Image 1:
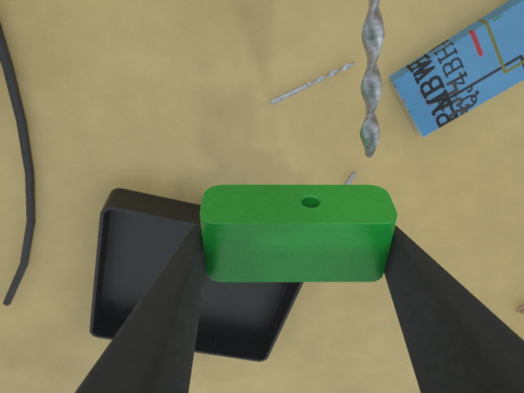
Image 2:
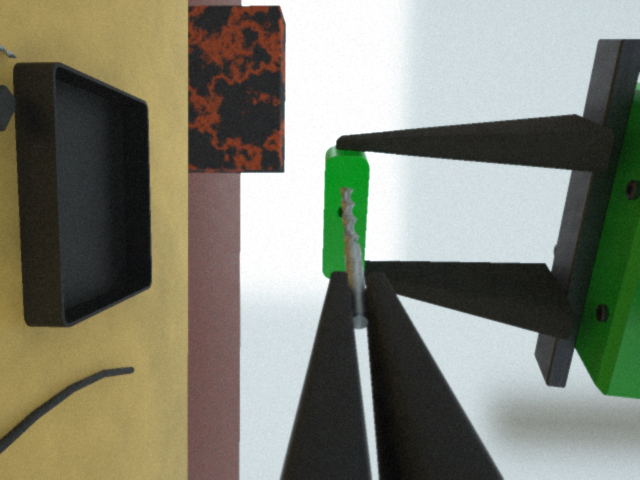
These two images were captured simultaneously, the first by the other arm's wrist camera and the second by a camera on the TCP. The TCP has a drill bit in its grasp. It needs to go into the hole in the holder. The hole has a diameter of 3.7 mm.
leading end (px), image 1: [368, 152]
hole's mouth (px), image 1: [310, 201]
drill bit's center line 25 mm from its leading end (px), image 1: [373, 9]
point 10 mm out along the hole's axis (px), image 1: [314, 158]
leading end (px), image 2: [346, 189]
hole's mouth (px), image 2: [343, 212]
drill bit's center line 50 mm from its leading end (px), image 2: [357, 299]
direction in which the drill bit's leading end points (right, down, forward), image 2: [0.01, -0.47, 0.88]
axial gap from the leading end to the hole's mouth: 11 mm
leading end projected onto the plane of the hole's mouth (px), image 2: [345, 178]
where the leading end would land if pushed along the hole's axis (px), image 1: [360, 201]
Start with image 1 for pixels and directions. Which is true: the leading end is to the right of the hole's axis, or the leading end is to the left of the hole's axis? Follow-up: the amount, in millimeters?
right, 10 mm
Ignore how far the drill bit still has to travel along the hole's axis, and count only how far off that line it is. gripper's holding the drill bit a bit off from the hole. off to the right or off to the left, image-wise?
to the right
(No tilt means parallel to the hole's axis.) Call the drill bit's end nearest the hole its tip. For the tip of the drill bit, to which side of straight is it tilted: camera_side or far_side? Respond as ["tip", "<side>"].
["tip", "far_side"]
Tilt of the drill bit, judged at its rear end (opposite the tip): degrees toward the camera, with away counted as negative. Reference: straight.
2°
